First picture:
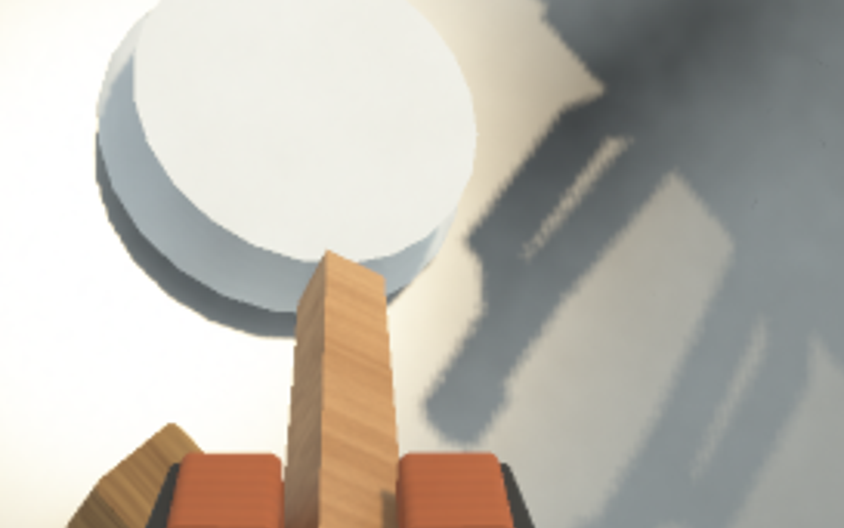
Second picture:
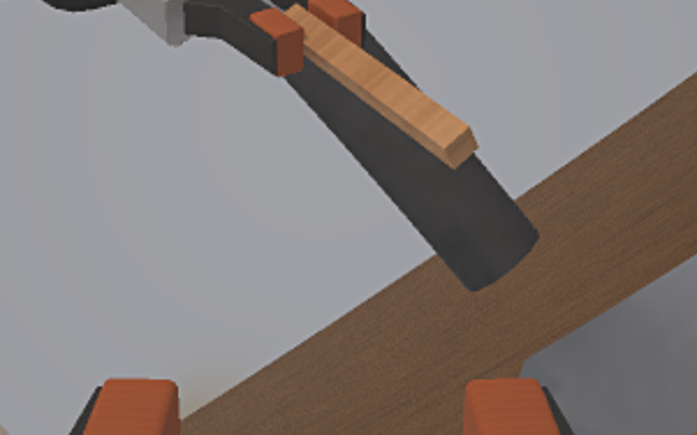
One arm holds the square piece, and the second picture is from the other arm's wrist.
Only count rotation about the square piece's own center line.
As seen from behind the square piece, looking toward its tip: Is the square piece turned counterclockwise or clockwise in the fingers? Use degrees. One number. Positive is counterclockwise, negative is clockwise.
-27
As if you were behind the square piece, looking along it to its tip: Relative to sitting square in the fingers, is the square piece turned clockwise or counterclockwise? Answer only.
Clockwise
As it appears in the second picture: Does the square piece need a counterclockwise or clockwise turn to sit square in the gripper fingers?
Clockwise
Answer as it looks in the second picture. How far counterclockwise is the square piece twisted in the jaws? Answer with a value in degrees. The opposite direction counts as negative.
27
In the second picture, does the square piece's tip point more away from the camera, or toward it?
Toward
